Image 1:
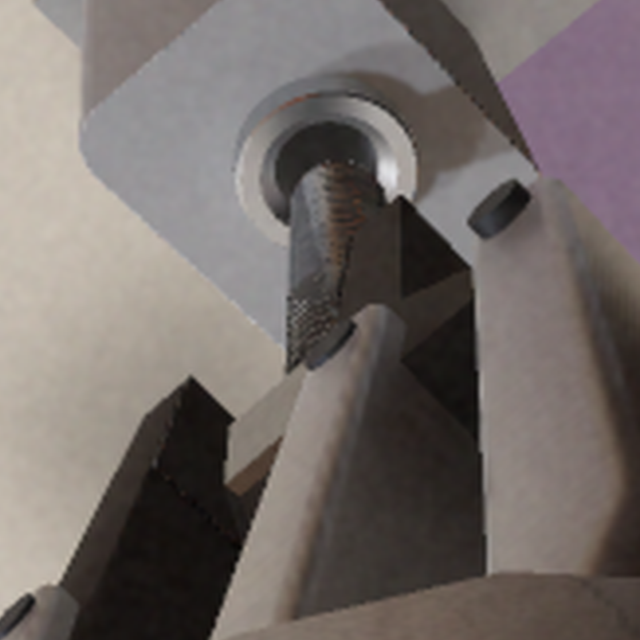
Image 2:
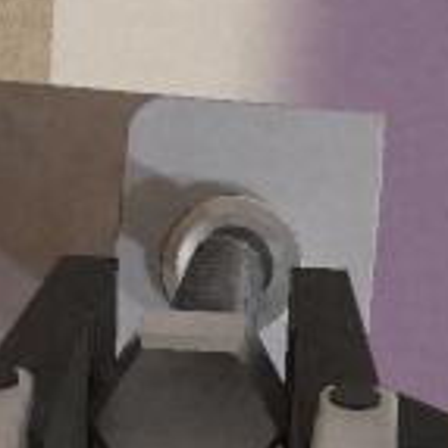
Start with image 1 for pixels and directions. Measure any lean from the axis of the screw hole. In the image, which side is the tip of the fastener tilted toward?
Right

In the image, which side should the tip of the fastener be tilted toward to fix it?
Left

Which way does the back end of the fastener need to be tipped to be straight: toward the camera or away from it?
The back end needs to be tipped away from the camera.

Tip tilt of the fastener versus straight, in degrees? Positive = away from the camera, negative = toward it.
+8°
